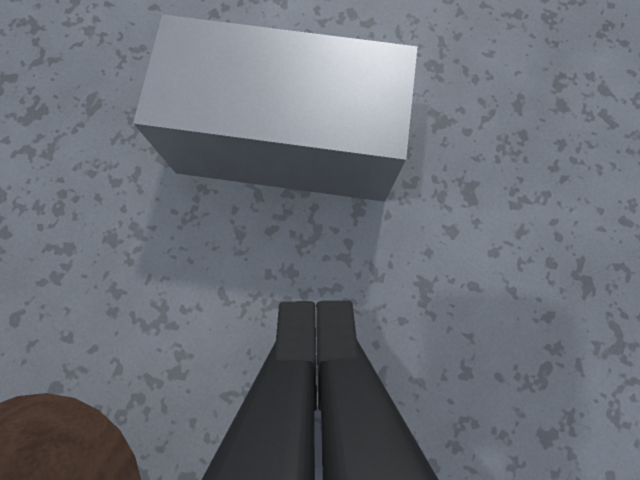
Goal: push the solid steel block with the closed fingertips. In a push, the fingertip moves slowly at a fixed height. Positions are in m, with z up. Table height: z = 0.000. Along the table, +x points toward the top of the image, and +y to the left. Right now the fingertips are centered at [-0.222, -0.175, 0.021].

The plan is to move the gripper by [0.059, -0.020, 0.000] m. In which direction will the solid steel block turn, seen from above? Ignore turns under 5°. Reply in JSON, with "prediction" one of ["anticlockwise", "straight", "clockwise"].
{"prediction": "anticlockwise"}

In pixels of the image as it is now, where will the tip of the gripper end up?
[388, 106]

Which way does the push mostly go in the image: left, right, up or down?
up

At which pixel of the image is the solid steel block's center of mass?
[283, 116]

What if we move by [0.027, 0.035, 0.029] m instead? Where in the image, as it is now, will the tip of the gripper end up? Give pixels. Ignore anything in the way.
[127, 178]

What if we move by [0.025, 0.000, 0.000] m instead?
[316, 228]

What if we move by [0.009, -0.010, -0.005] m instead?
[355, 292]

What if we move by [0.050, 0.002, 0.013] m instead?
[308, 110]

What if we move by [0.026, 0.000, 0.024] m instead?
[316, 191]
